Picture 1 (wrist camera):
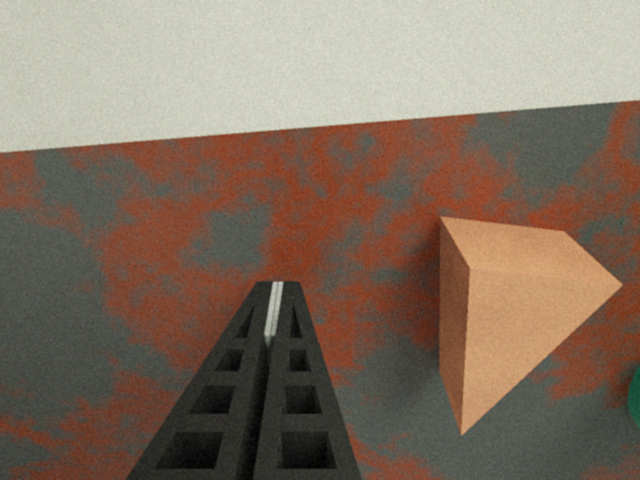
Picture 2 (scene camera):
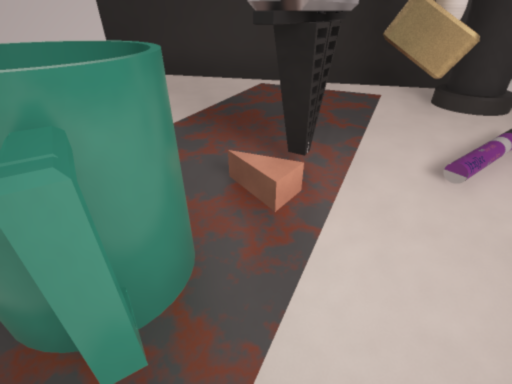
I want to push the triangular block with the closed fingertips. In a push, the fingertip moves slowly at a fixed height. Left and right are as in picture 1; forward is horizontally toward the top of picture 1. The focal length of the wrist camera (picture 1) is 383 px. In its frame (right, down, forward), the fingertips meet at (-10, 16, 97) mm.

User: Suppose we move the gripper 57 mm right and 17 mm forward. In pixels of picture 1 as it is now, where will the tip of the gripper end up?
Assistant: (523, 248)

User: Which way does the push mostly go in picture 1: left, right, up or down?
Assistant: right

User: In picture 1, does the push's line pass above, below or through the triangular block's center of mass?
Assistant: Above it

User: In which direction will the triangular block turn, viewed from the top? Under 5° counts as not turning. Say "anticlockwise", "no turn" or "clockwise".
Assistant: clockwise
